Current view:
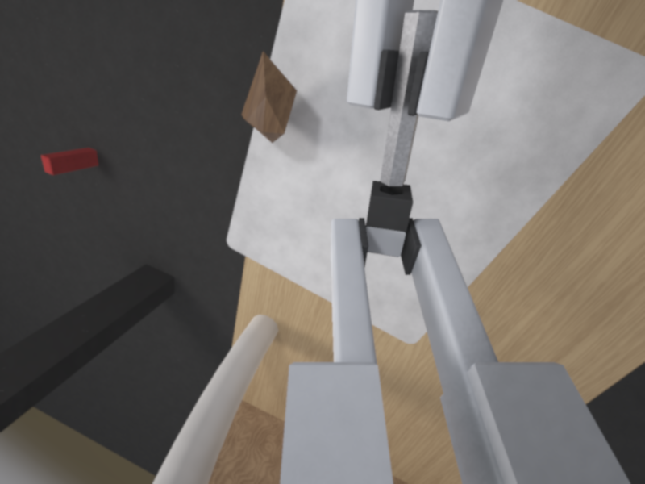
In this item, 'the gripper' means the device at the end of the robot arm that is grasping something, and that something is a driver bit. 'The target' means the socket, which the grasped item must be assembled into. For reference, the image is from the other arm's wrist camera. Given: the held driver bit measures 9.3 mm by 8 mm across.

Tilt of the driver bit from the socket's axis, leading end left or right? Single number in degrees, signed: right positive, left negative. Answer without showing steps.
0.7

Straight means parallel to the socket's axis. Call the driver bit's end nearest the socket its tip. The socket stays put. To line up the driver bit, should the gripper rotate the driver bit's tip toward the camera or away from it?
Rotate the tip 4.4° toward the camera.

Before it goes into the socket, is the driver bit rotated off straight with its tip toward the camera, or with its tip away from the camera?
It's rotated with its tip away from the camera.

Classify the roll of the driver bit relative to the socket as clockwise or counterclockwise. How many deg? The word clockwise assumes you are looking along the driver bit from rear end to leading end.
Clockwise, 15.0 deg

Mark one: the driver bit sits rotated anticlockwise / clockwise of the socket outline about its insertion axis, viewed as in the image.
clockwise
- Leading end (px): (392, 182)
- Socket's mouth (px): (391, 189)
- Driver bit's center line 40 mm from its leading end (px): (416, 47)
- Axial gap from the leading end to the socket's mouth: 3 mm
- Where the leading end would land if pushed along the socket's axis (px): (391, 189)
